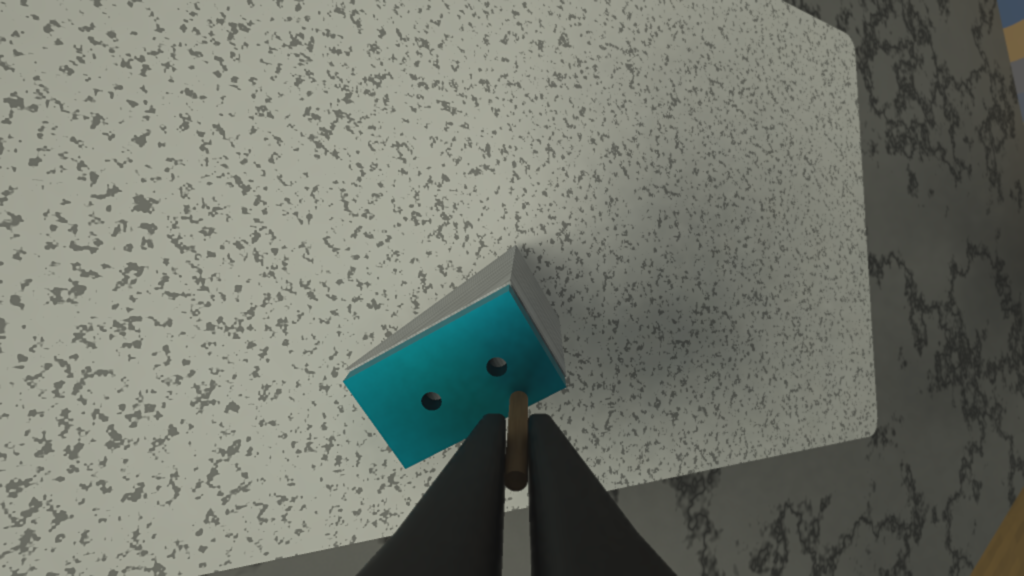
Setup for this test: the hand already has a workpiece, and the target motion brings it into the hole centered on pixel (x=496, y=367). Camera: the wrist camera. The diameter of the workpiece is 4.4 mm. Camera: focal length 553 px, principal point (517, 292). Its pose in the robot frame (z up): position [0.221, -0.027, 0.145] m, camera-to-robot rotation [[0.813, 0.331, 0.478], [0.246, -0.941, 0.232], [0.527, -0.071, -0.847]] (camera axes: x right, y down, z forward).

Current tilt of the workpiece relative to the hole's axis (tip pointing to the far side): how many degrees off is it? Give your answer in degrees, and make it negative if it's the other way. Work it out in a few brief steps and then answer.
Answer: Tip at (518, 399)
30 mm back along its center line: (516, 474)
If it were straight, that would be at (517, 474)
The difference has a component of 0.1 px to the far side
At about 4.67 px/mm, that's 0.1 / 4.67 = 0.0 mm
Its back end leans asin(0.0 / 30) = 0° that way
Answer: 0

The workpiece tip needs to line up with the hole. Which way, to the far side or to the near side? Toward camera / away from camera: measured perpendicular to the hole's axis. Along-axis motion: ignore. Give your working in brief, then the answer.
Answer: Tip at (518, 399), hole at (496, 367)
Gap along the axis ≈ 1.6 mm
Pushed straight in, it lands at (518, 396)
Its miss has a component of 28.0 px to the far side
Scale that way ≈ 3.83 px/mm
Offset = 28.0 / 3.83 = 7.3 mm
Answer: Near side

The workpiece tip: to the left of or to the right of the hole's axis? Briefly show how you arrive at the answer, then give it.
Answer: Tip at (518, 399), hole at (496, 367)
Gap along the axis ≈ 1.6 mm
Pushed straight in, it lands at (518, 396)
Its miss has a component of 23.8 px right
Scale that way ≈ 4.19 px/mm
Offset = 23.8 / 4.19 = 5.7 mm
Answer: Right

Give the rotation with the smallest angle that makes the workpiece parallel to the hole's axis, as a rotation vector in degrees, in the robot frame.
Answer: [0, 1, 0]

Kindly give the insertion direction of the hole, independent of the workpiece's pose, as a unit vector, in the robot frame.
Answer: [0.37, 0.49, -0.79]

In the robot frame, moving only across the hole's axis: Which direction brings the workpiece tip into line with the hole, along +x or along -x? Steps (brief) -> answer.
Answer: Move right ≈ -5.7 mm, along [0.83, 0.19, 0.52]
Move to the far side ≈ -7.3 mm, along [0.40, -0.85, -0.33]
x: -5.7 × 0.83 + -7.3 × 0.4 = -7.7 mm
Answer: -x

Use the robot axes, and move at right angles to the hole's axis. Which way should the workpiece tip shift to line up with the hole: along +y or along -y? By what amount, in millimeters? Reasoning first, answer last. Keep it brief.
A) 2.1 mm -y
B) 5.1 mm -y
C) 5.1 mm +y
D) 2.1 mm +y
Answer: Move right ≈ -5.7 mm, along [0.83, 0.19, 0.52]
Move to the far side ≈ -7.3 mm, along [0.40, -0.85, -0.33]
y: -5.7 × 0.19 + -7.3 × -0.85 = 5.1 mm
Answer: C

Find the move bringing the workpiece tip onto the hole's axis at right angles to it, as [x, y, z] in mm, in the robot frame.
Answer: [-7.7, 5.1, -0.5]
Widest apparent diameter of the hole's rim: 21 px
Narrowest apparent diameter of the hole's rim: 19 px
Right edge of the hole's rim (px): (507, 367)
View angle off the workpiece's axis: 27°
